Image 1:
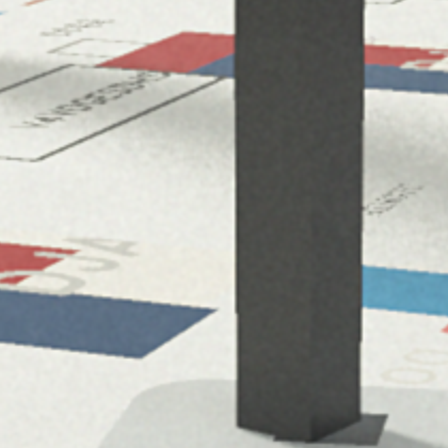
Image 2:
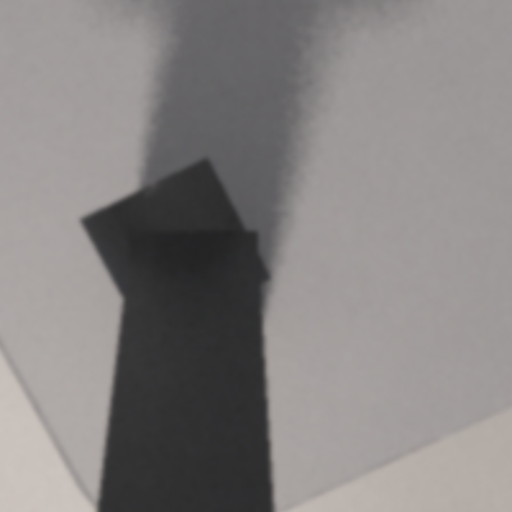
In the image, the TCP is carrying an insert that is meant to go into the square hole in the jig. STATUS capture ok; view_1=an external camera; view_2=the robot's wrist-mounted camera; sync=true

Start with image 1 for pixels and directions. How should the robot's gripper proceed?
Turn the insert 26° anticlockwise, as seen from its back end. Shift the insert 0.5 cm to the right and 0.1 cm toward the viewer. Then slide it straight in.

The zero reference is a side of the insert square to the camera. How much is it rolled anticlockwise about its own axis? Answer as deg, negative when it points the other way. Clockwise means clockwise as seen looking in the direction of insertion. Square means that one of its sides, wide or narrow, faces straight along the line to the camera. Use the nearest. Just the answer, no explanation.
-35
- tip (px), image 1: [298, 424]
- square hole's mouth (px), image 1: [332, 427]
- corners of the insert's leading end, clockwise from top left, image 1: [235, 427], [287, 405], [361, 420], [310, 444]
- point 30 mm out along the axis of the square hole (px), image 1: [333, 216]
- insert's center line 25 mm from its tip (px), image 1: [299, 249]
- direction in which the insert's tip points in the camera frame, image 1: [-0.01, 0.96, 0.29]
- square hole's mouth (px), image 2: [176, 249]
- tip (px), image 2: [195, 290]
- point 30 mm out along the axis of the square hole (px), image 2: [169, 368]
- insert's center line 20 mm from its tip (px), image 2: [192, 369]
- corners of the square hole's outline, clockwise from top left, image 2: [78, 219], [207, 156], [272, 279], [144, 339]
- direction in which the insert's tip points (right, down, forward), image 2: [-0.02, -0.25, 0.97]
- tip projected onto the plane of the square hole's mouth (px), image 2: [195, 290]
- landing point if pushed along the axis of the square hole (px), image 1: [298, 425]
